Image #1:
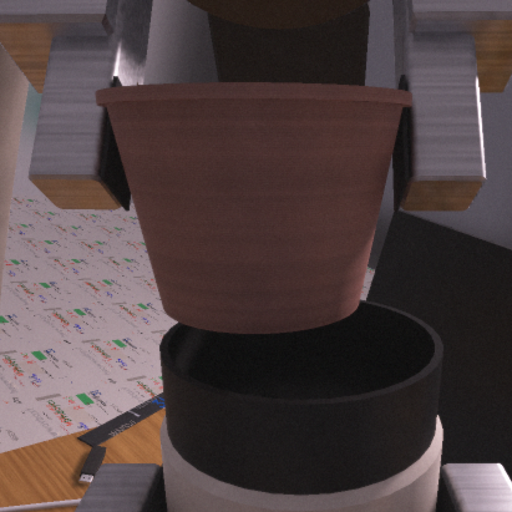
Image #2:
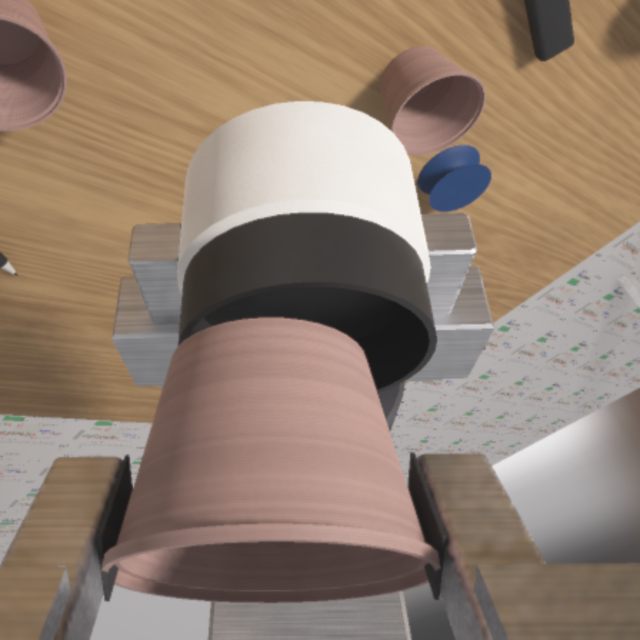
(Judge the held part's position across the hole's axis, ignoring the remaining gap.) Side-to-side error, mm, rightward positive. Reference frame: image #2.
-8.1 mm
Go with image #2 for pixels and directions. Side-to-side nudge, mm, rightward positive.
8.1 mm
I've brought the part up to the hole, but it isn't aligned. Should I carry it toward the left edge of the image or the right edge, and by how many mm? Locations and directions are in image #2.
The right edge, 8.1 mm
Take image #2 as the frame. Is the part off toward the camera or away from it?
toward
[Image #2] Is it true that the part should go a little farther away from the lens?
Yes
